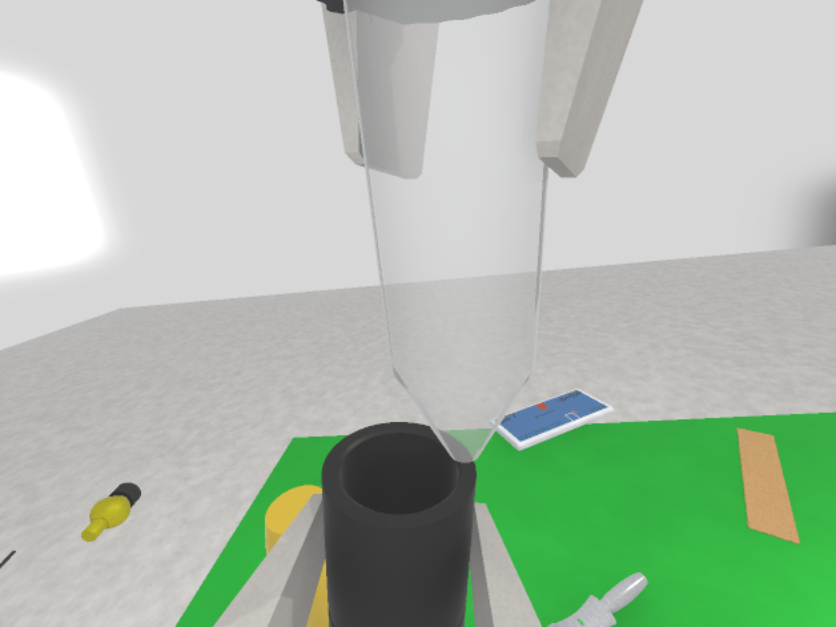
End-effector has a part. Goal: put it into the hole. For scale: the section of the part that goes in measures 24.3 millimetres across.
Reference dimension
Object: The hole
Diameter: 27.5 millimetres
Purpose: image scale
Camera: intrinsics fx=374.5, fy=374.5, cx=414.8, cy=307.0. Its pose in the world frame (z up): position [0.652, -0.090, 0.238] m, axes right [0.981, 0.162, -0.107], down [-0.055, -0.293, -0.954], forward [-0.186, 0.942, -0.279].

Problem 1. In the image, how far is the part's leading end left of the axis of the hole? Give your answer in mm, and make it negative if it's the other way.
-13.7
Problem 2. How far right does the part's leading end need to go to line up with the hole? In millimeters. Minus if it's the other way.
-13.7
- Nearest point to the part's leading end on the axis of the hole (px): (400, 417)
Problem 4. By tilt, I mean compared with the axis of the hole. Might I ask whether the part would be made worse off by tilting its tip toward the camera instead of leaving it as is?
No
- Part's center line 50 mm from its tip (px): (455, 184)
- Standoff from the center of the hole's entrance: 12.6 mm
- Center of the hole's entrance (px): (399, 464)
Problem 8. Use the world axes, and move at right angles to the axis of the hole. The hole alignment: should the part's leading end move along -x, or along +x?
-x
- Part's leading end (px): (464, 450)
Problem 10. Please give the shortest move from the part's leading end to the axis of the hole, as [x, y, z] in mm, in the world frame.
[-14.6, 9.0, 1.6]
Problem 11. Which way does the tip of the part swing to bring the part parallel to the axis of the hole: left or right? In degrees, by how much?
Left, 5°
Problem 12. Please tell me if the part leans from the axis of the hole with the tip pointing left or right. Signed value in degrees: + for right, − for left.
5
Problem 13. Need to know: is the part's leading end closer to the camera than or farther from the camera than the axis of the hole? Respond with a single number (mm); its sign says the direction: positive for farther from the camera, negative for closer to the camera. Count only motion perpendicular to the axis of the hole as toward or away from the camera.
-10.4
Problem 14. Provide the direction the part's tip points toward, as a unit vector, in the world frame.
[-0.05, 0.15, -0.99]
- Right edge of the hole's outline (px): (458, 468)
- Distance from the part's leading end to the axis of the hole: 17.2 mm
